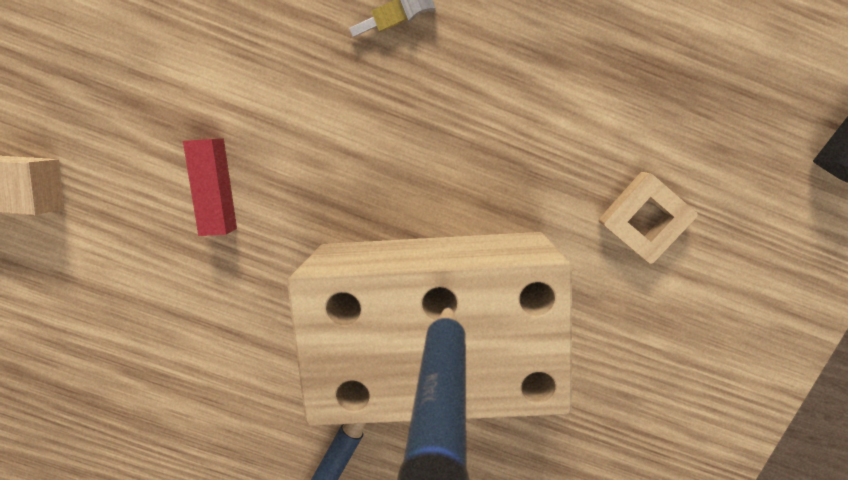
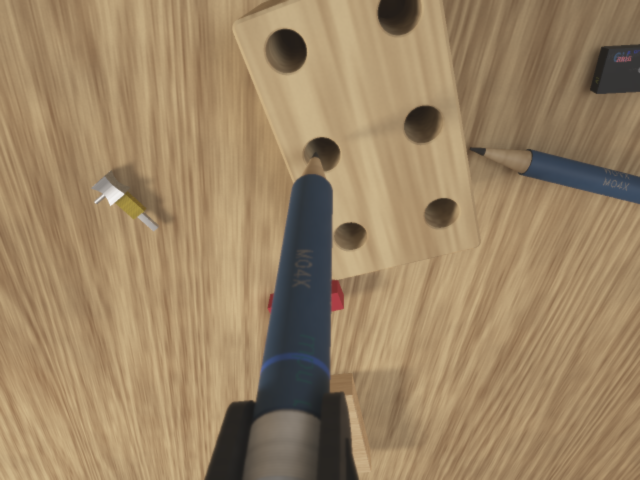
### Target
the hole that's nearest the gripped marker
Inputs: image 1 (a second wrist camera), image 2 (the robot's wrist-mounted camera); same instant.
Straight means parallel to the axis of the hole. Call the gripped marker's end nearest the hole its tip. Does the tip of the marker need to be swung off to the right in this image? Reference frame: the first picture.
No.
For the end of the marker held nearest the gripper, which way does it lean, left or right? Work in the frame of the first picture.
left
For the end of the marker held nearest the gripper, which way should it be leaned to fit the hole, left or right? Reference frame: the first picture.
right
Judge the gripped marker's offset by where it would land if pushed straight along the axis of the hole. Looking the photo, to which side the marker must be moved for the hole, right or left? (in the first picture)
Left
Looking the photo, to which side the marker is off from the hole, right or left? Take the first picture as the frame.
Right
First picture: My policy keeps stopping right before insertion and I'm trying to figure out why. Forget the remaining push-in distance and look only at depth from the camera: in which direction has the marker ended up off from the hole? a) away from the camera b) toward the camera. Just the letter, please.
b
